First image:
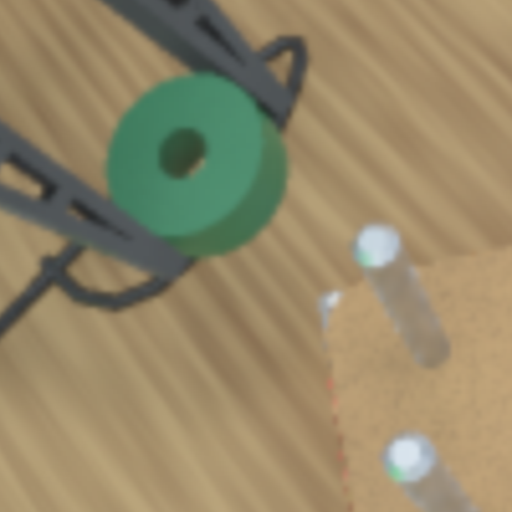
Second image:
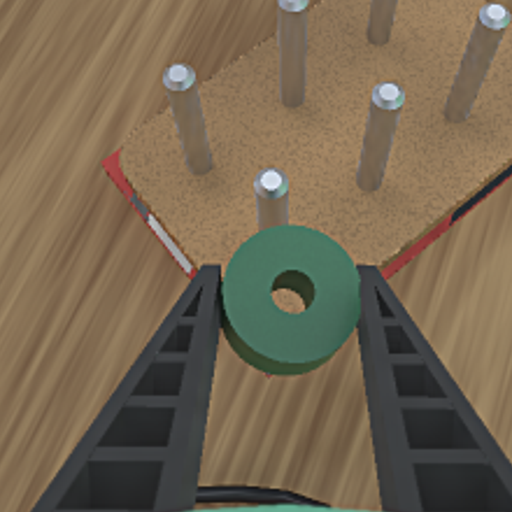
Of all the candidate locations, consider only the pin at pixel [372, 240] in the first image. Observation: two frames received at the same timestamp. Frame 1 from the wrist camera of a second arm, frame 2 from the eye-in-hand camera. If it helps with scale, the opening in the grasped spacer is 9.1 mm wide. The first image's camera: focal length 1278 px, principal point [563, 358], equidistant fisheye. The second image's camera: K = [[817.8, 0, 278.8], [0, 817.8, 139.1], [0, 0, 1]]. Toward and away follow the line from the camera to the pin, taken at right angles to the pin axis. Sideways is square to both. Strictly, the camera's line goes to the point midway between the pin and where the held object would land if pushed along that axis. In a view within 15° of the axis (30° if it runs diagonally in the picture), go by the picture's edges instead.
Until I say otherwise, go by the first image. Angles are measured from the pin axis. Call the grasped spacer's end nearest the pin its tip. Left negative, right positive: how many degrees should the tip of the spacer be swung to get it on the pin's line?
-6°

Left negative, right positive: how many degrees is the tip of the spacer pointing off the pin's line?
6°

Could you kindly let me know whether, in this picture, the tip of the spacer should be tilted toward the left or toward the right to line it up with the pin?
The tip should be tilted toward the left.

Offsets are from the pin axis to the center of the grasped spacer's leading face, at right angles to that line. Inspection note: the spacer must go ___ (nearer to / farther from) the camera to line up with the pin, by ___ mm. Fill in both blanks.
Nearer to, 26 mm

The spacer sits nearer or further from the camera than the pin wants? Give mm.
Further, 26 mm.

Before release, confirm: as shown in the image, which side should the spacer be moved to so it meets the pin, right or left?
Right

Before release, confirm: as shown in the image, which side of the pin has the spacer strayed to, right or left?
Left

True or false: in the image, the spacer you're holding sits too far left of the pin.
True

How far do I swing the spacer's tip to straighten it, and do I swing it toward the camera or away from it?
5°, toward the camera

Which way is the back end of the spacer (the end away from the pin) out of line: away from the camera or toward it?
Toward it

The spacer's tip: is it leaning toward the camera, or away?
away
